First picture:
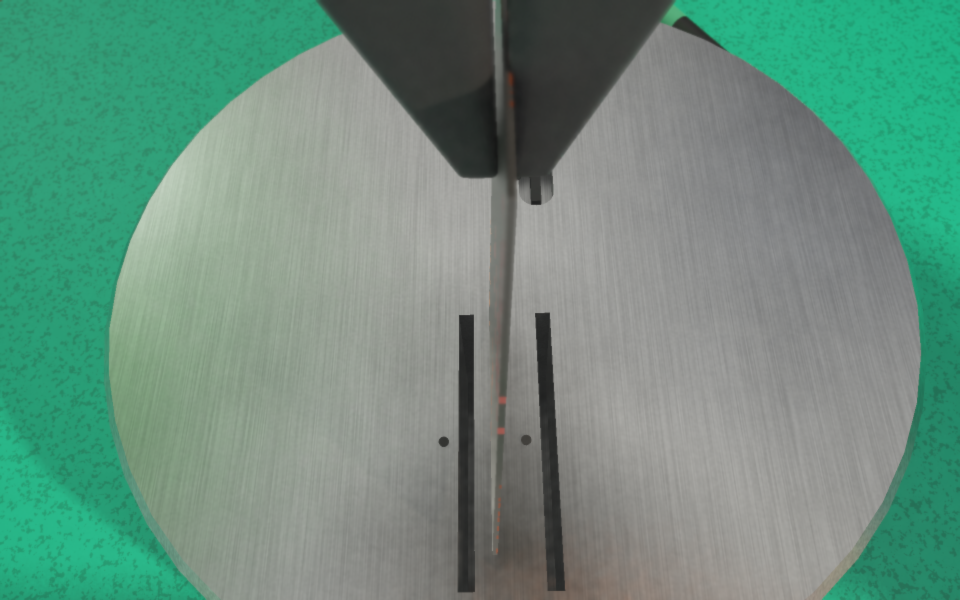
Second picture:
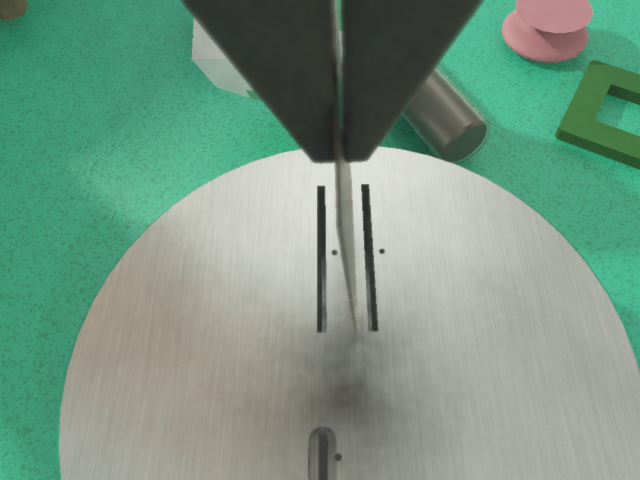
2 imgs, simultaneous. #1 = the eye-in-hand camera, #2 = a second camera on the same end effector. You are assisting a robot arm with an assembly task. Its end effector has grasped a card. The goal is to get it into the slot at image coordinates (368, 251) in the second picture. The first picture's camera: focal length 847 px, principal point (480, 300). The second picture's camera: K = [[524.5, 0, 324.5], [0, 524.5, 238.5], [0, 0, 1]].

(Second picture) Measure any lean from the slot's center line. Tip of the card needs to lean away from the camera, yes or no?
No

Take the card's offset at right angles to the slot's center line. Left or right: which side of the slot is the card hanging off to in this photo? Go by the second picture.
left

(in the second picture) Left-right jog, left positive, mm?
-5 mm

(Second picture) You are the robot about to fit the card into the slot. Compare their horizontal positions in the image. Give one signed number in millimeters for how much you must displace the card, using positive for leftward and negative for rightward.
-5 mm

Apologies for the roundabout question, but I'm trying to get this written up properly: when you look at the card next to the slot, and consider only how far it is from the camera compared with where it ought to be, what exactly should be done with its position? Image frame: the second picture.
Move it farther from the camera

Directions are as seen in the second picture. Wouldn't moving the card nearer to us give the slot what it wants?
No

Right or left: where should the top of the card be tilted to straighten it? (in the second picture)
right

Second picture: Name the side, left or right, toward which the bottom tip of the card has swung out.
right

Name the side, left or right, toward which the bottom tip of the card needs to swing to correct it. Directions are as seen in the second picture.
left
